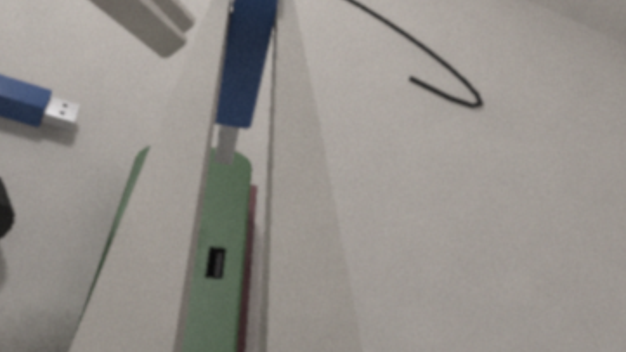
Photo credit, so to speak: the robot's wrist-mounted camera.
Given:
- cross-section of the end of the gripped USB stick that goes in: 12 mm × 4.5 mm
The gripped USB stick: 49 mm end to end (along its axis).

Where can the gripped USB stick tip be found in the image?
(224, 149)

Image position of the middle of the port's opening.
(215, 262)

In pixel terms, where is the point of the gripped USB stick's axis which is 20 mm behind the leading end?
(238, 83)

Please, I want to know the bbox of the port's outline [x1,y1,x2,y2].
[204, 246, 226, 279]

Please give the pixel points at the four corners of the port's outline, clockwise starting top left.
(209, 246), (226, 247), (222, 279), (204, 277)

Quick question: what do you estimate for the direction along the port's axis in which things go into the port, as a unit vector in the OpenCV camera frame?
[-0.10, 0.90, 0.42]

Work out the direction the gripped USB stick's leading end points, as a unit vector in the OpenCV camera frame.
[-0.19, 0.88, 0.44]

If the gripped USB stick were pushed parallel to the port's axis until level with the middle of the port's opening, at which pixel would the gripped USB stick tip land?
(213, 284)

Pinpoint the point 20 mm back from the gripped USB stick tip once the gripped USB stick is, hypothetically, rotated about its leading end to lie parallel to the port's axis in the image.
(230, 81)

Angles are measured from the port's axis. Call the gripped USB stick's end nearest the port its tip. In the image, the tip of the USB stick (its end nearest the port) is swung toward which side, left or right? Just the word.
left

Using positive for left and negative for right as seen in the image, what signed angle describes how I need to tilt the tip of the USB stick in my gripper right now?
-5°

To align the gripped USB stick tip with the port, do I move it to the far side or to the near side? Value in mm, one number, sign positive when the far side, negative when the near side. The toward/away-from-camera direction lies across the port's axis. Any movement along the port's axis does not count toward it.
8.3
